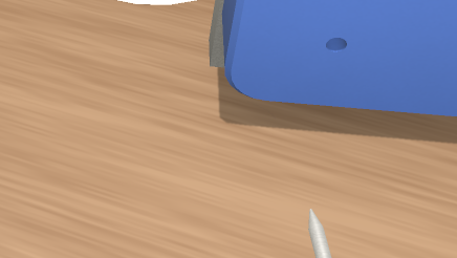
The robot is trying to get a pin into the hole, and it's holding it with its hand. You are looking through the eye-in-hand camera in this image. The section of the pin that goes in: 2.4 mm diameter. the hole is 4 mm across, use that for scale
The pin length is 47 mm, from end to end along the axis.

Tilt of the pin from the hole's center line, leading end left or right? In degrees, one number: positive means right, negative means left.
-7
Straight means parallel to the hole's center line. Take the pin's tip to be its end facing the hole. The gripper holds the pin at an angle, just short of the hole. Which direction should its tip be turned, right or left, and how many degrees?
Right, 7 degrees
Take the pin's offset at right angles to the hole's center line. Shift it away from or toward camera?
Away
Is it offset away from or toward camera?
Toward
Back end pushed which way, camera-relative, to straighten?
Toward the camera.
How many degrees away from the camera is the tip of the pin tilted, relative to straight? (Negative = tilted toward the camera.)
-5°
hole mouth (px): [336, 44]
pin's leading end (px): [310, 209]
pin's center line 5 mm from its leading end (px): [317, 236]
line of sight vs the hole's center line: 46°
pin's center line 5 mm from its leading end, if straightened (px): [314, 235]
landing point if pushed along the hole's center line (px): [288, 33]
